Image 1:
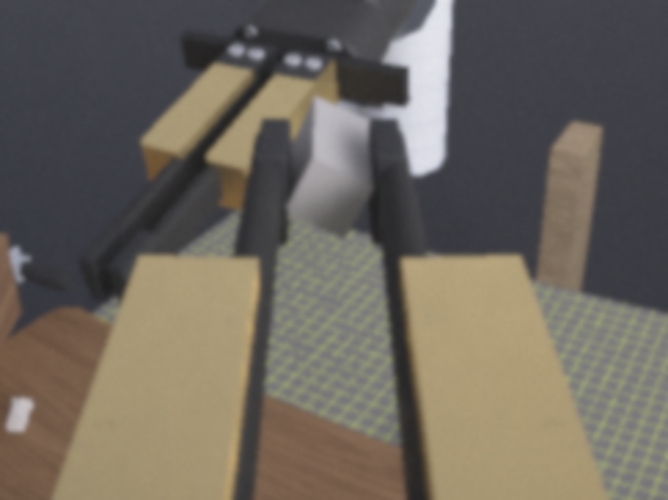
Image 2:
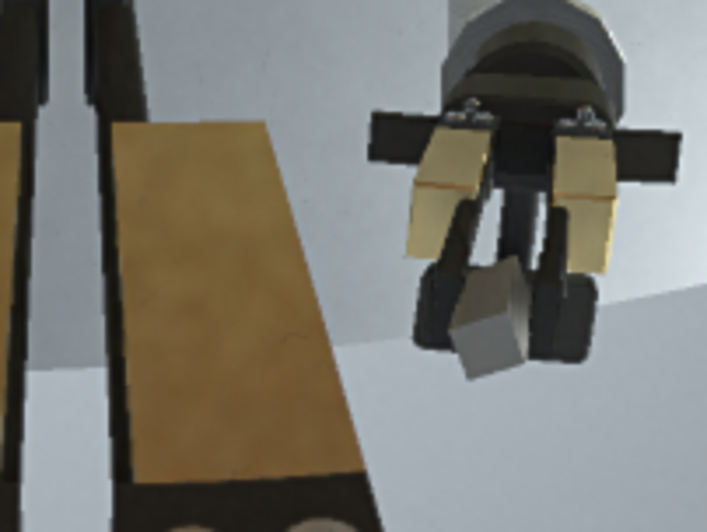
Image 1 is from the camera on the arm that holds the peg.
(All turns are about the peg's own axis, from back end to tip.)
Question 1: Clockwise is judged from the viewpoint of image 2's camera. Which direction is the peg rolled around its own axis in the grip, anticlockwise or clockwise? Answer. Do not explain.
anticlockwise
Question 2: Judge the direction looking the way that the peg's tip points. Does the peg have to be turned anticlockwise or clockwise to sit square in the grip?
anticlockwise
